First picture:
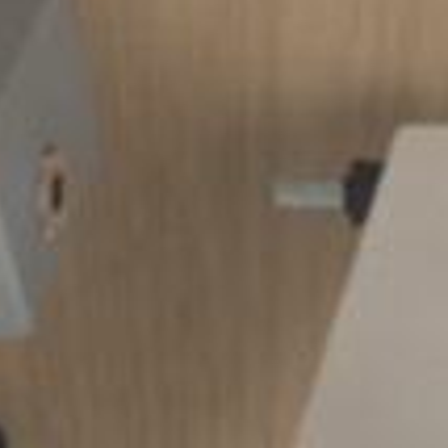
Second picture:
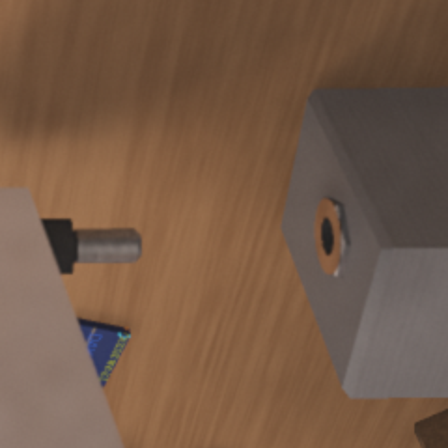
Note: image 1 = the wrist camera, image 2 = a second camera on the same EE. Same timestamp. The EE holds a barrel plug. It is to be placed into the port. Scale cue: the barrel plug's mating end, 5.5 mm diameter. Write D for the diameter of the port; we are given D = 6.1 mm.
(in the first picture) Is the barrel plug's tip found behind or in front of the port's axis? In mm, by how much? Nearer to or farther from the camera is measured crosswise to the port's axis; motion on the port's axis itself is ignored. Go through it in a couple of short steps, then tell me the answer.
The first picture: tip at (271, 191), port at (56, 191)
The second picture: tip at (139, 245), port at (327, 236)
Let g be the gap along the axis, d the offset away from the first picture's camera, and s the offset downward in the first picture
s ≈ 0.0 mm
In the first picture it looks 28.2 mm out along the axis: 0.95 g + 0.31 d = 28.2
In the second picture it looks 1.0 mm across the axis (down is positive): -1.0 d - 0.1 s = 1.0
Solving: g = 30.0 mm, d = -1.0 mm
Final answer: 1.0 mm in front

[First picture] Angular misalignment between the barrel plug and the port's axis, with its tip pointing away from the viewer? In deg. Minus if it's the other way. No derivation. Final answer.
0
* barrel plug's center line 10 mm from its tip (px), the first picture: (343, 192)
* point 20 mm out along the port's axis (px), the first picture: (200, 191)
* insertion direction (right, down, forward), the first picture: [-1.00, 0.01, 0.02]
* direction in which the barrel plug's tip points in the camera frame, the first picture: [-1.00, -0.02, 0.02]
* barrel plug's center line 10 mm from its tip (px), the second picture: (77, 245)
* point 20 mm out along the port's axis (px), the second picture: (202, 238)
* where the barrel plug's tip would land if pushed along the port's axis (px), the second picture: (328, 242)
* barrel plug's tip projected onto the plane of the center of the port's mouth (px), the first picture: (54, 191)

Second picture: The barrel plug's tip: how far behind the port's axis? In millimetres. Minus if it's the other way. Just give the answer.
-0.1
